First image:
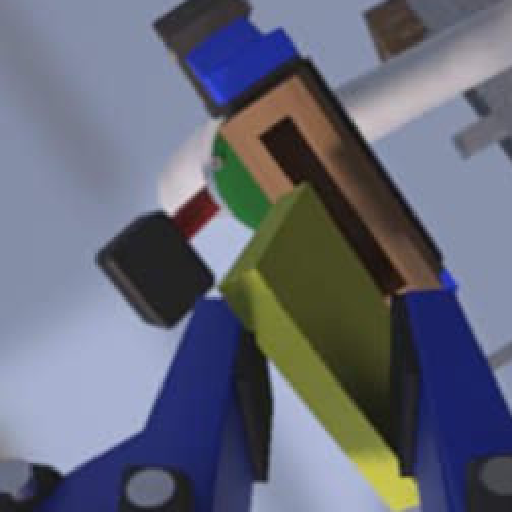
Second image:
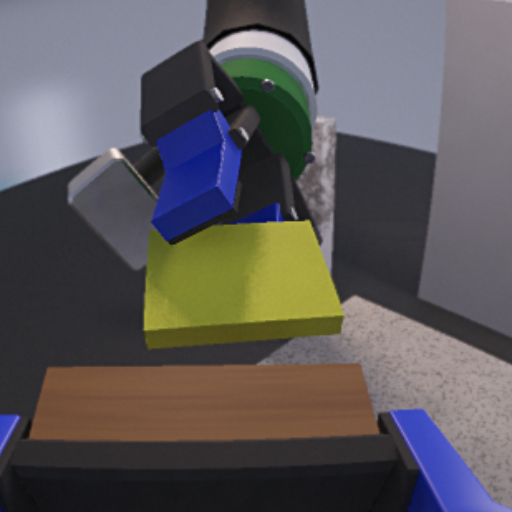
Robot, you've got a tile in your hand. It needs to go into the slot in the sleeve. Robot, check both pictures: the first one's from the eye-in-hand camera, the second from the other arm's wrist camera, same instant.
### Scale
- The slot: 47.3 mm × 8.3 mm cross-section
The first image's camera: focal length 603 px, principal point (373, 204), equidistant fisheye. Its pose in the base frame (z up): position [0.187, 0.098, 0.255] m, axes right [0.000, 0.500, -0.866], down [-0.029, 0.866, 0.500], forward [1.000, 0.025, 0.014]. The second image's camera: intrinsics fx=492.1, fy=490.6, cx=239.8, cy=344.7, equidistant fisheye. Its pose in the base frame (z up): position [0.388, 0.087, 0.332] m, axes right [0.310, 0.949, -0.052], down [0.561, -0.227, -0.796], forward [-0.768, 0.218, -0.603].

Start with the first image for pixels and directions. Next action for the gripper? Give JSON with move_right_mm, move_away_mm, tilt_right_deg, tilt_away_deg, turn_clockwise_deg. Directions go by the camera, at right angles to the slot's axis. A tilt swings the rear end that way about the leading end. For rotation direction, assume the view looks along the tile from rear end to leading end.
{"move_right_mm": -5.6, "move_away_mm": -7.4, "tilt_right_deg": 4, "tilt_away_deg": 1, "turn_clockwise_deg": -2}
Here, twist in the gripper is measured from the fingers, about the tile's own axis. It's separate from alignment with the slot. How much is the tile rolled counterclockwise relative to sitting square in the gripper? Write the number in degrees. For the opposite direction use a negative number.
30
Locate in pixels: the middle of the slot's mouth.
(335, 213)
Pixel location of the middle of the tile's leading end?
(357, 285)
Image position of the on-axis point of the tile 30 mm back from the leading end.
(339, 372)
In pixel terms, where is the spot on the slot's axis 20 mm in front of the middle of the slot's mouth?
(330, 250)
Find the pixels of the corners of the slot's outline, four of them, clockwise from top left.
(256, 136), (288, 114), (409, 285), (378, 302)
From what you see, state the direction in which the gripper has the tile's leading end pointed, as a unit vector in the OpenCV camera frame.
[0.06, -0.31, 0.95]
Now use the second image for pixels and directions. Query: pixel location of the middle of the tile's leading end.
(245, 332)
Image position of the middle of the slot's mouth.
(204, 400)
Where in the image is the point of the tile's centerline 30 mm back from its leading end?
(233, 252)
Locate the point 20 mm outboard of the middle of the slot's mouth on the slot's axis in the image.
(204, 331)
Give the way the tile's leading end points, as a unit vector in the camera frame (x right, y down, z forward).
[0.11, 0.74, -0.66]
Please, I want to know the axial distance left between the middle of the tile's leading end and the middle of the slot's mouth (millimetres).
19.0 mm
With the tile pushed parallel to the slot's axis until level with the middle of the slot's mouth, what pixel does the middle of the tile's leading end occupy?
(251, 398)
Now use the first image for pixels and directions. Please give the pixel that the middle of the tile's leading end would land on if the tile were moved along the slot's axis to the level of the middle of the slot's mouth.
(358, 247)
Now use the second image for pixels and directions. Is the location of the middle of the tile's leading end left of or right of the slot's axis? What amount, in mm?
Right, 9.3 mm
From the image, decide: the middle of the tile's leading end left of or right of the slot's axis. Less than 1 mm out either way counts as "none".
Right
